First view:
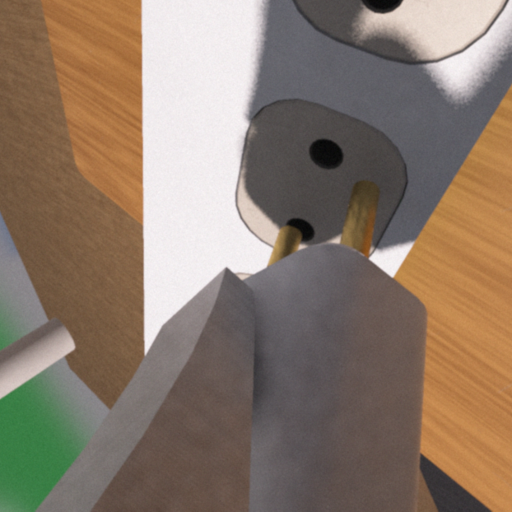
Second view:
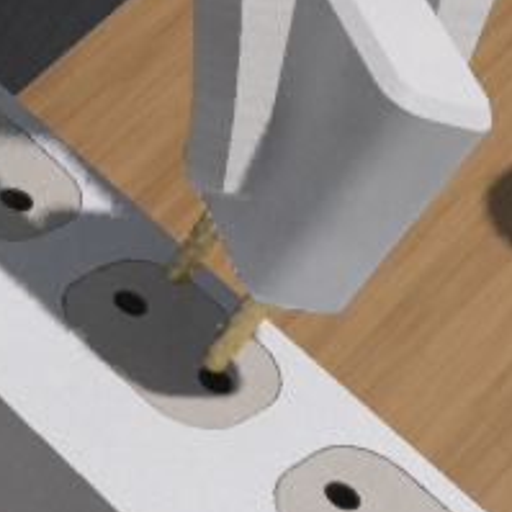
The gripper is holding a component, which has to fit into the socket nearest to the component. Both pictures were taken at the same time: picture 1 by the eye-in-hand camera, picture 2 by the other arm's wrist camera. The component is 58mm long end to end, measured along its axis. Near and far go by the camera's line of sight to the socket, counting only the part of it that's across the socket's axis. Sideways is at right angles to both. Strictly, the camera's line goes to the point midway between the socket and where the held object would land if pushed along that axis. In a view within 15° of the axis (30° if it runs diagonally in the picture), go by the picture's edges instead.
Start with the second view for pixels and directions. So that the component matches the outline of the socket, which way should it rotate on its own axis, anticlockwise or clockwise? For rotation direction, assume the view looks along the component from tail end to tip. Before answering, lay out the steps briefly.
Across its tip, its midline runs from [181, 318] to [202, 321]
Matched to the socket, that would run from [184, 323] to [199, 316]
So it's rolled about 29° clockwise
=> anticlockwise

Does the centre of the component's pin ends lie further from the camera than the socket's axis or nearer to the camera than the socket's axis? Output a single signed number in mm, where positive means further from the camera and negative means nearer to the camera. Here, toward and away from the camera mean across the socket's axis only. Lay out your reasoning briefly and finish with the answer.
The second view: tip at [192, 319], socket at [172, 341]
The first view: tip at [325, 211], socket at [312, 195]
Let g be the gap along the axis, d the offset away from the second view's camera, and s the offset to the right in the second view
s ≈ 1.2 mm
In the second view it looks 4.3 mm out along the axis: 0.78 g + 0.62 d = 4.3
In the first view it looks 1.4 mm out along the axis: 0.67 g - 0.37 d + 0.64 s = 1.4
Solving: g = 2.8 mm, d = 3.4 mm
=> 3.4

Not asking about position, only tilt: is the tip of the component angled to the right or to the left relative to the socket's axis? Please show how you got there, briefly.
Tip at [192, 319]
50 mm back along its center line: [375, 72]
If it were straight, that would be at [329, 62]
The difference has a component of 45.7 px to the right
At about 7.25 px/mm, that's 45.7 / 7.25 = 6.3 mm
Its tail end leans asin(6.3 / 50) = 7° that way, so its tip points to the left
=> left

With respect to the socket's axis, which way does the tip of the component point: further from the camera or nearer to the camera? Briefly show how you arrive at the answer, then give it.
If it were straight, the component would be seen about 53° from end-on
It's seen about 58° from end-on
Its tail end leans 58 - 53 = 5° further from the camera, so its tip points nearer to the camera
=> nearer
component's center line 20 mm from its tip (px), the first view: [298, 311]
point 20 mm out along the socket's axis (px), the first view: [269, 274]
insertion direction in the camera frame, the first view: [0.37, -0.59, 0.72]
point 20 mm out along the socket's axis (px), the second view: [221, 247]
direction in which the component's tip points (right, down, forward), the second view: [-0.41, 0.62, 0.67]
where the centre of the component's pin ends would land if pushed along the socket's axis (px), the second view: [185, 332]
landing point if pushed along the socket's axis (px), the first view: [330, 201]

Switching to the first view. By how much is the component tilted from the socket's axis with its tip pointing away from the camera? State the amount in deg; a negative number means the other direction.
-4

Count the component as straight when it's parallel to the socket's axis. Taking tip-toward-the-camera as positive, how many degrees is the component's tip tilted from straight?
4 degrees
